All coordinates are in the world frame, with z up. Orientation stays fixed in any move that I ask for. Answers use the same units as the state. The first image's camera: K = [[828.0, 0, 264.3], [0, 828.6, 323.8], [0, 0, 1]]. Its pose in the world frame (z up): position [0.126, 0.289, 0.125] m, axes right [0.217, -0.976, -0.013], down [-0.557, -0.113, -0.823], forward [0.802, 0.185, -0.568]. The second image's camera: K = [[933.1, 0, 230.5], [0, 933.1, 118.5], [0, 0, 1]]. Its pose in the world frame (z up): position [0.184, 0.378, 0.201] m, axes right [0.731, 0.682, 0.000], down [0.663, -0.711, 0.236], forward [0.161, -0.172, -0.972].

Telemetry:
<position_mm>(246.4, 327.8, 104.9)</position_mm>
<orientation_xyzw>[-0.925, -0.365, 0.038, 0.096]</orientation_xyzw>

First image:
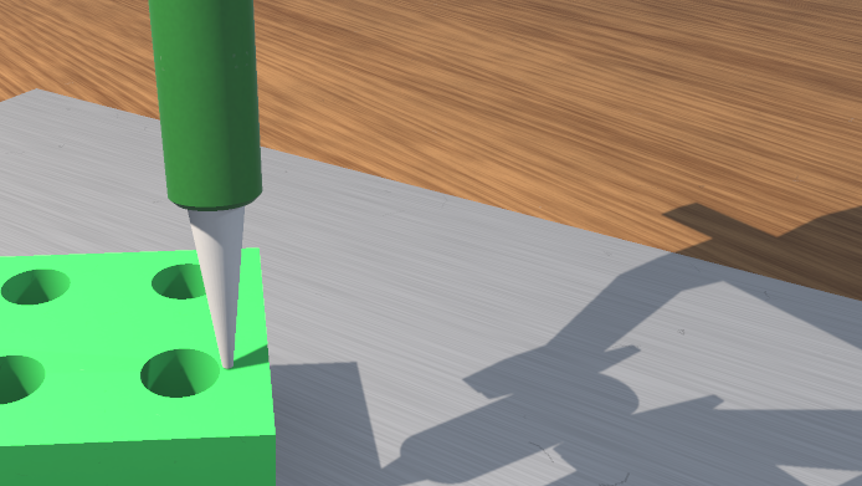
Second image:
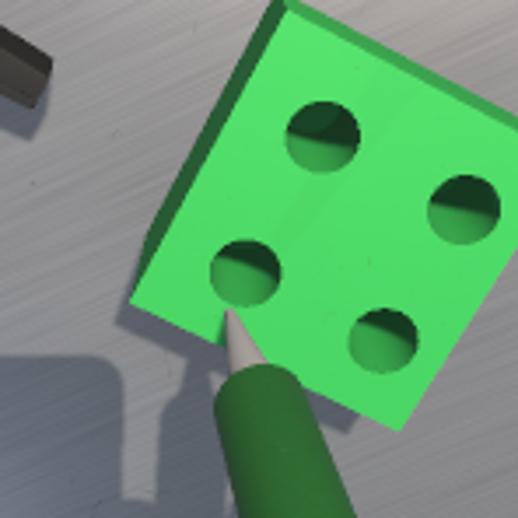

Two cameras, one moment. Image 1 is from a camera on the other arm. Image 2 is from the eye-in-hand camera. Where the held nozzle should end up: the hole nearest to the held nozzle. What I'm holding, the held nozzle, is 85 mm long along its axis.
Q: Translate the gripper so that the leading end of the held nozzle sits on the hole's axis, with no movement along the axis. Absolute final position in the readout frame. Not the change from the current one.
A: (243.4, 335.5, 104.9)
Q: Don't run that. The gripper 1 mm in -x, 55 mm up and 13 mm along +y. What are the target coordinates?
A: (245.4, 340.8, 159.9)
